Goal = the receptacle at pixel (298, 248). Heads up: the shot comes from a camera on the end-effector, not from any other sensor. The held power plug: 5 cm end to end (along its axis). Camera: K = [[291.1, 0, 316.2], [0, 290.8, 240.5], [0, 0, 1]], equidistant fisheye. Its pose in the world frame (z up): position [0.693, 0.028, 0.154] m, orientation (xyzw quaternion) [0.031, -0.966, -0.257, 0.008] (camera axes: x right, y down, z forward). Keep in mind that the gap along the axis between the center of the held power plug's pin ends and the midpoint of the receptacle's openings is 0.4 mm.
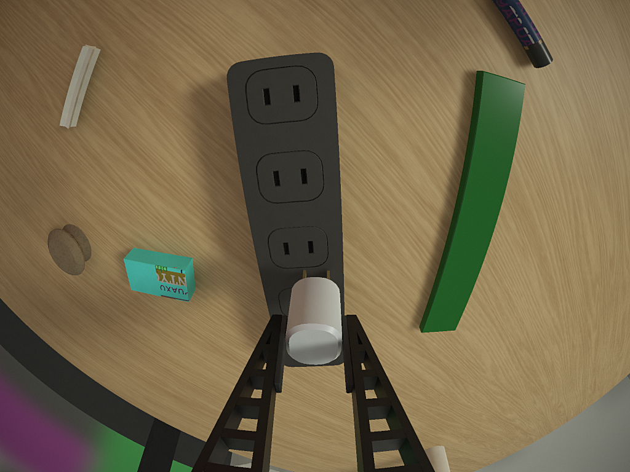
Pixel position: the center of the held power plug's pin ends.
(316, 274)
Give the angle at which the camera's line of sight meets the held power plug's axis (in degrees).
38 deg
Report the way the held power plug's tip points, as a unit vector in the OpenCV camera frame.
[0.02, -0.53, 0.85]
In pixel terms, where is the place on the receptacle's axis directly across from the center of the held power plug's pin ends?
(298, 248)
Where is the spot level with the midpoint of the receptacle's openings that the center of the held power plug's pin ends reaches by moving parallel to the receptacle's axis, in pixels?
(316, 274)
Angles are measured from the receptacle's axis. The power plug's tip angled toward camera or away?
toward
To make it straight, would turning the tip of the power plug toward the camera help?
No
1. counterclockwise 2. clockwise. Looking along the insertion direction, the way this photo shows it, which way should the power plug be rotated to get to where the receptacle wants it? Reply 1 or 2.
1
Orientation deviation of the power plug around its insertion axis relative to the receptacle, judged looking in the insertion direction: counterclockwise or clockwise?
clockwise
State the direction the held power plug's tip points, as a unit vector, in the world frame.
[-0.02, -0.04, -1.00]
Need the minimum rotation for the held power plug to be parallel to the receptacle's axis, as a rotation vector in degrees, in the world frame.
[2, -1, 0]
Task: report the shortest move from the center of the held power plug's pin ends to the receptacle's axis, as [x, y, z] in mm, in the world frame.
[10.5, -15.8, 0.0]
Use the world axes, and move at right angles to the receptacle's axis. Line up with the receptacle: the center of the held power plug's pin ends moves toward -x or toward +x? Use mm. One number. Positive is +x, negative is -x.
+10.5
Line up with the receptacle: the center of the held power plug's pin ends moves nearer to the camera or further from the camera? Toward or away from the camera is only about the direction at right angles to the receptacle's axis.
nearer
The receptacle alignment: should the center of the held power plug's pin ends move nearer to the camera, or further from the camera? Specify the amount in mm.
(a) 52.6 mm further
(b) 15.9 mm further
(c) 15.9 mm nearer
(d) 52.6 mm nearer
c
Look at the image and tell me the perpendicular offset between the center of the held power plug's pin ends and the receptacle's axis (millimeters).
18.9 mm
